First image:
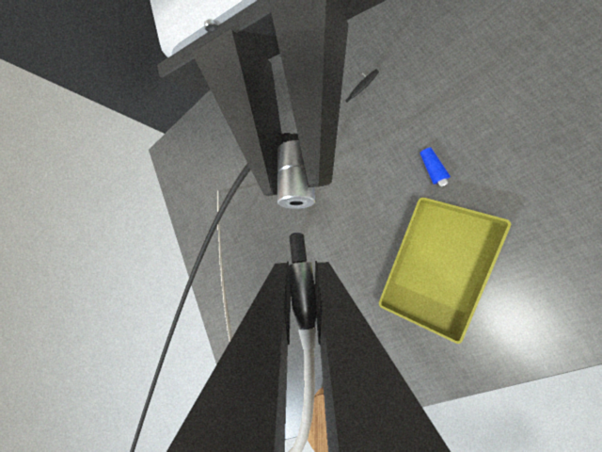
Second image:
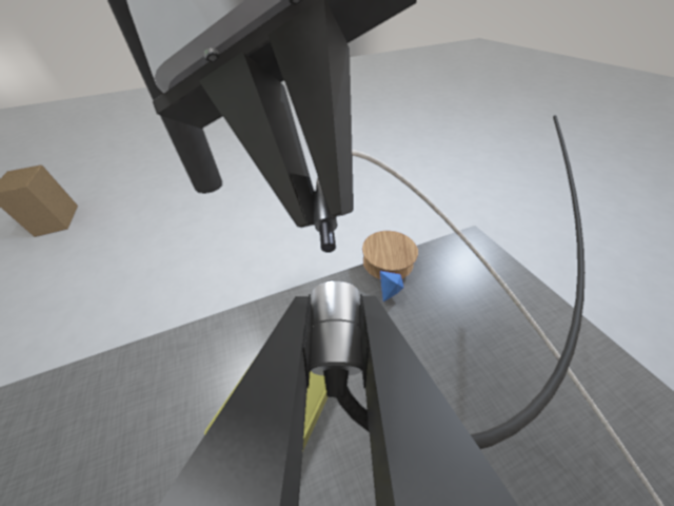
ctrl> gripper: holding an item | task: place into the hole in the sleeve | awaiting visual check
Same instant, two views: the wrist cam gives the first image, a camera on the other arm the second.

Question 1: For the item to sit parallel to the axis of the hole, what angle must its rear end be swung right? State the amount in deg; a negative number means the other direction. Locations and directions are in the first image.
-5
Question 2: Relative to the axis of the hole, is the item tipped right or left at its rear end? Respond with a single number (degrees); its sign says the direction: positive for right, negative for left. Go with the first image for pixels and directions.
5
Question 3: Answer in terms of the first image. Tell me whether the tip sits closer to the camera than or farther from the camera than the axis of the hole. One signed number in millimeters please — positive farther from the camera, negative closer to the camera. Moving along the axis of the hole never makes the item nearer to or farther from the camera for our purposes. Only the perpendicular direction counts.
-5.3
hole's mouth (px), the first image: [296, 203]
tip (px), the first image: [296, 233]
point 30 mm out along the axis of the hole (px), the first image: [297, 280]
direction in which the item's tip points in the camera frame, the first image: [-0.11, -0.96, 0.25]
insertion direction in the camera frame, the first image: [-0.02, -0.97, 0.24]
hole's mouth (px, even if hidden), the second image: [335, 292]
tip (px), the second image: [328, 249]
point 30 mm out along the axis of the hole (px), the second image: [334, 222]
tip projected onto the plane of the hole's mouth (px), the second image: [328, 285]
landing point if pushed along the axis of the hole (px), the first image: [295, 198]
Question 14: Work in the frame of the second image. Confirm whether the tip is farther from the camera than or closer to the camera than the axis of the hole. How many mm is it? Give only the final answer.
4.9 mm closer
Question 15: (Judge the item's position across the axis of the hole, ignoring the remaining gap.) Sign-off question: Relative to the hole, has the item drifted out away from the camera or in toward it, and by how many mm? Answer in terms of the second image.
In toward the camera, 4.9 mm
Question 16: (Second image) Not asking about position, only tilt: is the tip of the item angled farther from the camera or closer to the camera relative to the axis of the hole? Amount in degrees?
2° closer
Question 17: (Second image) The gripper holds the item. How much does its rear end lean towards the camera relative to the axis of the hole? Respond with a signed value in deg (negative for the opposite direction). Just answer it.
-2
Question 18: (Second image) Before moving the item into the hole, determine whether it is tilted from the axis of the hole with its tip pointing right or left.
right
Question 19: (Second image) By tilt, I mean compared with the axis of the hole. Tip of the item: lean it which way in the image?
Left
